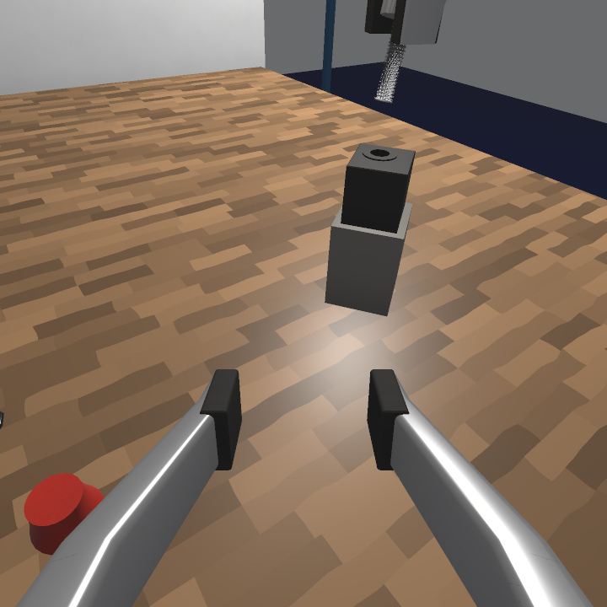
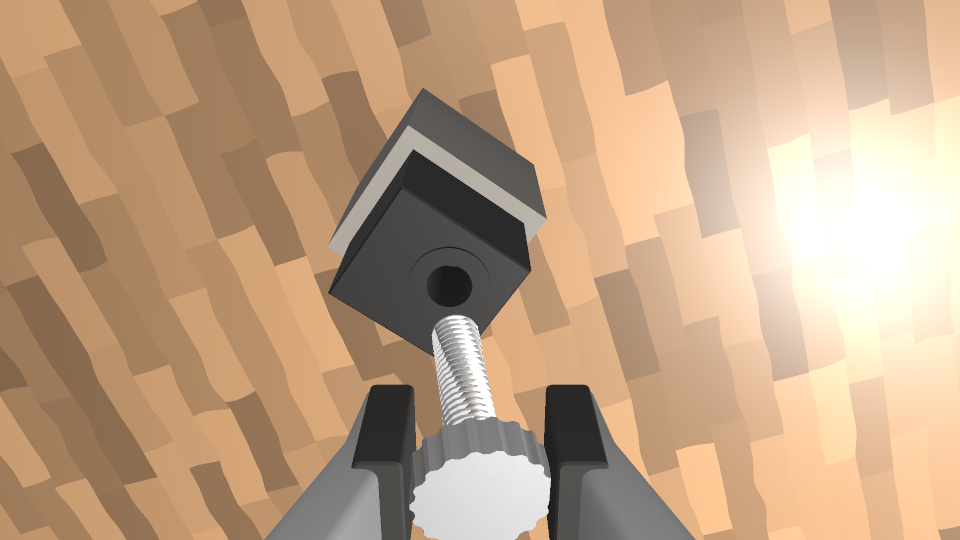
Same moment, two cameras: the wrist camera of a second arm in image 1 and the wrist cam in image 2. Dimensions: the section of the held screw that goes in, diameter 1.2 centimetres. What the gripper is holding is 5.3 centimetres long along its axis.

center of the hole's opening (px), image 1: (379,152)
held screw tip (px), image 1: (383,101)
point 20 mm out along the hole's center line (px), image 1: (384,122)
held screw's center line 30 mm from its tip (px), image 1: (396,47)
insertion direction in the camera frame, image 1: [-0.03, 0.76, 0.65]
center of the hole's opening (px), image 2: (449,286)
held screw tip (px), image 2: (454,331)
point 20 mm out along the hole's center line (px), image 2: (446,316)
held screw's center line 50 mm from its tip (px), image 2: (480,488)
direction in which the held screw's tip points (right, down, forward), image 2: [-0.13, -0.56, 0.82]
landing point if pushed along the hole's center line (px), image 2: (458,280)
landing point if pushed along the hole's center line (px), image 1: (376,151)

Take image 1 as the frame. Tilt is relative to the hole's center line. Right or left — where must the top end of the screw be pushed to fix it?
It must be pushed to the left.

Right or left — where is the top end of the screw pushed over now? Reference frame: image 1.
It is pushed over to the right.

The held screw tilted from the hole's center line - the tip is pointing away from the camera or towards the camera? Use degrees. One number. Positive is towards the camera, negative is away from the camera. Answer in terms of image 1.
12

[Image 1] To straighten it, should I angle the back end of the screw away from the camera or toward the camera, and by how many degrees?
Toward the camera, 12 degrees

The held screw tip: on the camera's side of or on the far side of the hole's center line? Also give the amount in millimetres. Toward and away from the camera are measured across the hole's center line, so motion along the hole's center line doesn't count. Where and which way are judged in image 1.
far side, 1.4 mm

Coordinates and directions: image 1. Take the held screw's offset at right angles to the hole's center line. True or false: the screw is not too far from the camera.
False

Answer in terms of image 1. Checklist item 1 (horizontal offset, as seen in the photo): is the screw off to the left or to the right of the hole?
Left

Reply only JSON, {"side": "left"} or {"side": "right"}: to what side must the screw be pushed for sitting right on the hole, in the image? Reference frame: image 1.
{"side": "right"}

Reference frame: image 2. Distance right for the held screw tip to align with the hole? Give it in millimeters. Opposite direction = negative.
-2.4
